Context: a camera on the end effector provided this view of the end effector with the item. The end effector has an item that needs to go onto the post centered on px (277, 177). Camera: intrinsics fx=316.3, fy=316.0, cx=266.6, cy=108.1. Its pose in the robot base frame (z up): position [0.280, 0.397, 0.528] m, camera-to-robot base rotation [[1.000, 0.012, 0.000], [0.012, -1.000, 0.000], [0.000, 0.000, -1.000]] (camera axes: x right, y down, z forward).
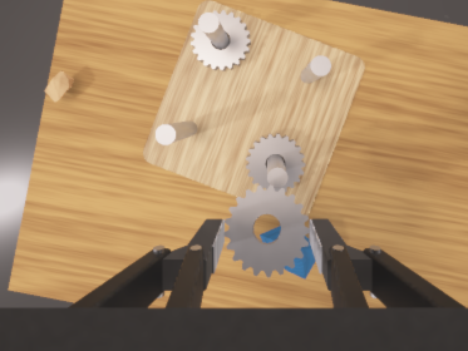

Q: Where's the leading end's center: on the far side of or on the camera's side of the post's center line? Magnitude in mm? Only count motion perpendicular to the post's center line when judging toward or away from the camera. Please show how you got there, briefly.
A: Leading end at [267, 228], post at [277, 177]
Gap along the axis ≈ 15.6 mm
Pushed straight on, it lands at [267, 218]
Its miss has a component of 40.2 px away from the camera
Scale that way ≈ 1.61 px/mm
Offset = 40.2 / 1.61 = 25.0 mm
=> 25.0 mm to the far side

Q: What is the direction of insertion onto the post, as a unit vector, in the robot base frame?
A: [0.00, 0.00, -1.00]

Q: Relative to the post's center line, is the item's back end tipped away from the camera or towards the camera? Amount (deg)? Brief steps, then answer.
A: If it were straight, the item would be seen about 21° from end-on
It's seen about 3° from end-on
Its back end leans 21 - 3 = 18° towards the camera, so its leading end points away from the camera
=> 18° towards

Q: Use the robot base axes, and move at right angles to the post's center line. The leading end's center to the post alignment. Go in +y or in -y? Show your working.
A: Move right ≈ 7.9 mm, along [1.00, 0.07, 0.00]
Move away from the camera ≈ -24.9 mm, along [0.07, -1.00, 0.00]
y: 7.9 × 0.07 + -24.9 × -1.0 = 25.5 mm
=> +y

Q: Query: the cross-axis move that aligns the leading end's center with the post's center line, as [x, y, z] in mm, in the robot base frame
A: [6.1, 25.4, 0.0]
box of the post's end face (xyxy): [267, 167, 287, 188]
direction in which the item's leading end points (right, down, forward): [0.02, 0.32, 0.95]
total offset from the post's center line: 26.2 mm
